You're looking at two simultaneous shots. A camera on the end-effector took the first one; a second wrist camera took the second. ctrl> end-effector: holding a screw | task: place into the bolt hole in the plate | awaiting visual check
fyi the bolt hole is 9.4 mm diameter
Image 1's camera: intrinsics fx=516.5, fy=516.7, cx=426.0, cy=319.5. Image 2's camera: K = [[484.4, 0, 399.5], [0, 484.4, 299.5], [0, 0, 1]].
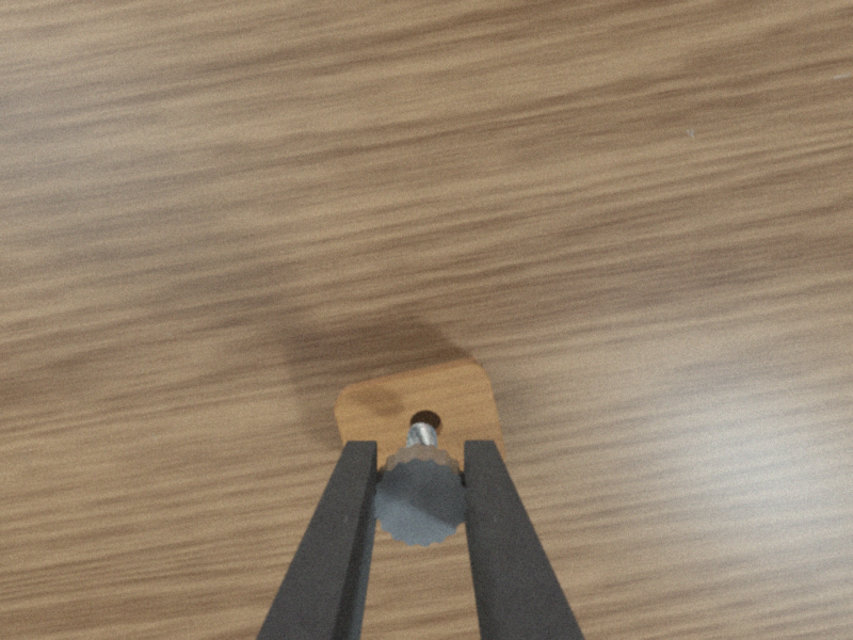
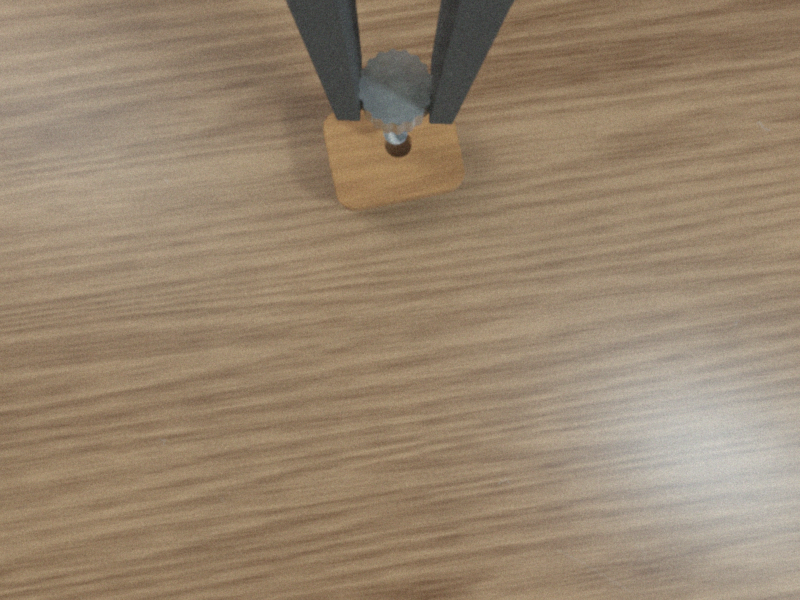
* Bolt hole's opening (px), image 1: (425, 425)
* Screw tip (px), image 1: (421, 436)
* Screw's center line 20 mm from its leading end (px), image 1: (421, 471)
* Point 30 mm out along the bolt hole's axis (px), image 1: (426, 476)
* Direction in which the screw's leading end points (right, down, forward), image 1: [0.00, -0.17, 0.98]
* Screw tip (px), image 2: (395, 132)
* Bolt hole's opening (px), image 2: (398, 143)
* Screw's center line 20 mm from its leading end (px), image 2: (395, 108)
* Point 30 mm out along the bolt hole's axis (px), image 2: (400, 109)
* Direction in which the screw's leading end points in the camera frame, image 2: [-0.01, 0.00, 1.00]
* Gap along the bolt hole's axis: 9 mm
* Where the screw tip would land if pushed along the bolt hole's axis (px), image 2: (395, 141)
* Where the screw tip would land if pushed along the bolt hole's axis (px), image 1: (421, 423)
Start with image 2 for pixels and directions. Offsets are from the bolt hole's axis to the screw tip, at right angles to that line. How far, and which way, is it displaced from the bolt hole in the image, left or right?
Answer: 1 mm left
